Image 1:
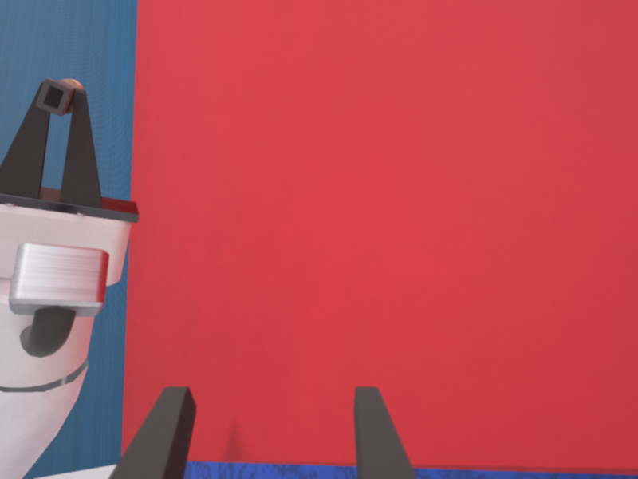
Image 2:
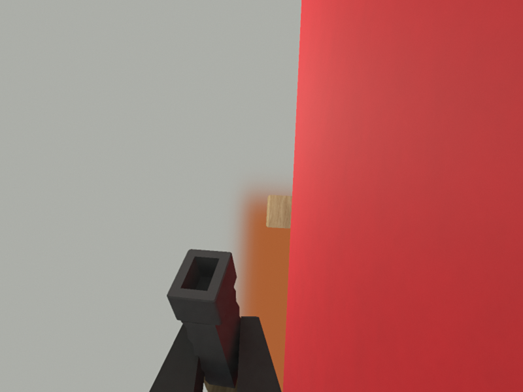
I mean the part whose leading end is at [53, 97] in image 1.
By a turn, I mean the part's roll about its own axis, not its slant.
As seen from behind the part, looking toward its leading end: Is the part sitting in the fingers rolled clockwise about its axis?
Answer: No
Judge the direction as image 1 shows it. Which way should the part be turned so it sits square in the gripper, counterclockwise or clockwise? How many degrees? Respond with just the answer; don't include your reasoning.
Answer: 11.0° counterclockwise
